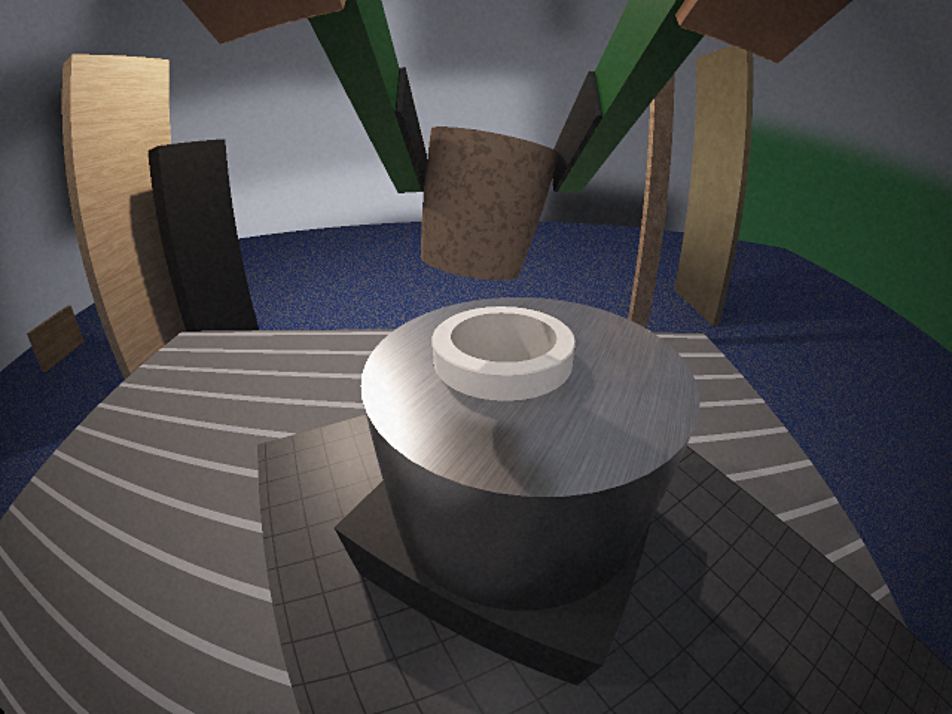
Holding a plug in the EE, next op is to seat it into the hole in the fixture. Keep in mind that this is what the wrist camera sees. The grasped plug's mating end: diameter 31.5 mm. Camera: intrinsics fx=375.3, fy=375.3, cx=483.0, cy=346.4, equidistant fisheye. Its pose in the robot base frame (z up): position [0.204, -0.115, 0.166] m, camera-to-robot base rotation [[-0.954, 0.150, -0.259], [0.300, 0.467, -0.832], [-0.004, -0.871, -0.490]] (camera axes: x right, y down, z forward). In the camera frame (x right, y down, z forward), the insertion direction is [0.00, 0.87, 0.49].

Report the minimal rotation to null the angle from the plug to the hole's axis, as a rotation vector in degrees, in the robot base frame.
[1, 12, 0]

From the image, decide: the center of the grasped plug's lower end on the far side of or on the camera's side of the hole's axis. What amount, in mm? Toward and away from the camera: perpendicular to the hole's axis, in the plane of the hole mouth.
0 mm

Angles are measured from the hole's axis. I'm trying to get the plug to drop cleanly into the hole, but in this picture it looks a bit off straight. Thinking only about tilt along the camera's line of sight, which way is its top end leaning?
Away from the camera

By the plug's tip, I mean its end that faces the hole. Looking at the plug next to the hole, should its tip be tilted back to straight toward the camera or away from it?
Its tip should be tilted back away from the camera.

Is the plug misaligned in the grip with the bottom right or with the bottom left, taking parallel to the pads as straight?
left

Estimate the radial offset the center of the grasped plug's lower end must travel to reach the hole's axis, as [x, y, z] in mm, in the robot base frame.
[-9.1, 3.1, 0.0]

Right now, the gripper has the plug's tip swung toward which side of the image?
Left

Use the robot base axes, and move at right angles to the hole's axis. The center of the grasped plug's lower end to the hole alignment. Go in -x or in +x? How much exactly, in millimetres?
9 mm -x
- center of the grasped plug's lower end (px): (470, 263)
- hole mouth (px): (503, 334)
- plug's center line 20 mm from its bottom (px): (484, 192)
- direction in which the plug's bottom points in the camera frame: [-0.19, 0.88, 0.44]
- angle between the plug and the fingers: 65°
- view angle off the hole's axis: 63°
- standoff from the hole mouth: 22 mm
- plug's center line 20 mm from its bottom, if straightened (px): (469, 191)
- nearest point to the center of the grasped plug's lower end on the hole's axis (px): (505, 263)
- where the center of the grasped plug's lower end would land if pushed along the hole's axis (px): (471, 334)
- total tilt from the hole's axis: 12°
